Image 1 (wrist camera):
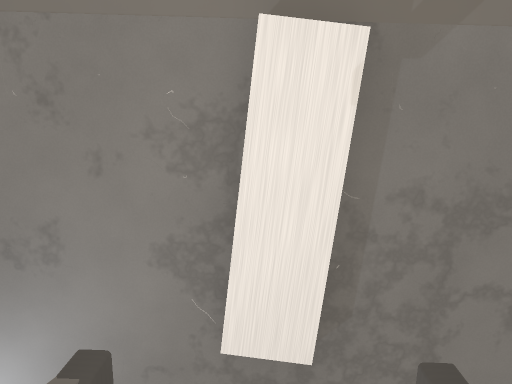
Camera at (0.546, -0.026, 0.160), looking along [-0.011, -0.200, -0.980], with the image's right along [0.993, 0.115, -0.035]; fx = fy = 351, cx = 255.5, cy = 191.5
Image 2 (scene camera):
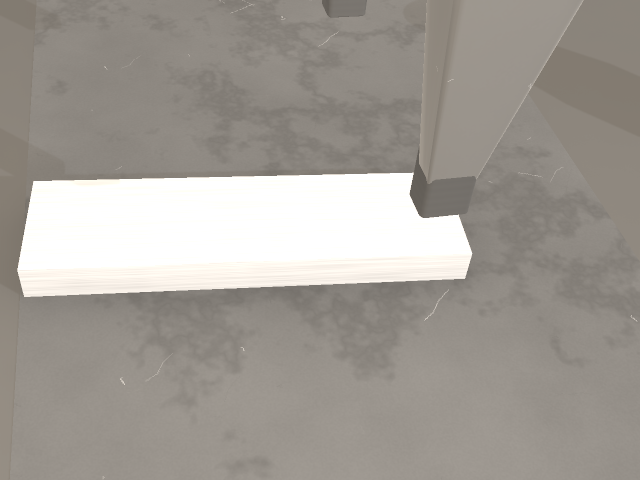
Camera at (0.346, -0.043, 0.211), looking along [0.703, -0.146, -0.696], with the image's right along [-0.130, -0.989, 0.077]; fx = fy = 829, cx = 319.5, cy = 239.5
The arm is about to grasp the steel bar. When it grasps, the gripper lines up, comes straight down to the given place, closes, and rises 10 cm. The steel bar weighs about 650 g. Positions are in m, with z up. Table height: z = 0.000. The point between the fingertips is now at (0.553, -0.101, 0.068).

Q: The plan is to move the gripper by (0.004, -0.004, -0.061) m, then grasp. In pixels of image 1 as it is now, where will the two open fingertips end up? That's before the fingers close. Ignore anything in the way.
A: (175, 289) and (368, 295)

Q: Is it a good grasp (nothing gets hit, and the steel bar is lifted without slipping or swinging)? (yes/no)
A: no
